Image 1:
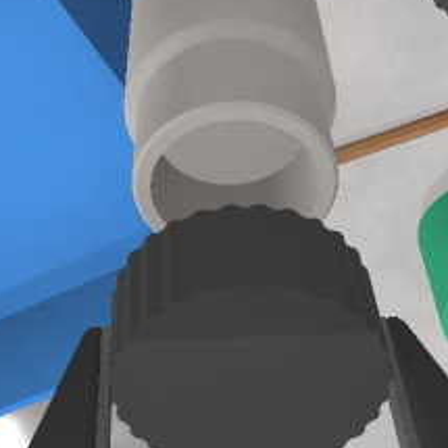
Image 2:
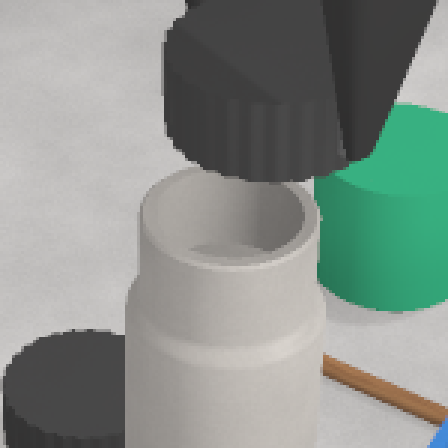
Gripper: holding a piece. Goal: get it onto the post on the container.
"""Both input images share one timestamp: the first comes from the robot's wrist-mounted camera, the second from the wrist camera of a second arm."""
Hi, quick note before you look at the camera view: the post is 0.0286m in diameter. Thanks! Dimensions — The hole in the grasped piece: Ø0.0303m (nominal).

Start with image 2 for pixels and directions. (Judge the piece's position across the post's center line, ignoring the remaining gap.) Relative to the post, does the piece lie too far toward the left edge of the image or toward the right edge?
It lies too far toward the right edge.
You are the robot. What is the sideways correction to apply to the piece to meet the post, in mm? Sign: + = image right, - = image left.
-6.0 mm
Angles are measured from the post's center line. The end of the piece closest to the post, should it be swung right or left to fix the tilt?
It should be swung left.
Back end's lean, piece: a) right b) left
b
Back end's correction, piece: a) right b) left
a
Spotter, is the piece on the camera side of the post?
No
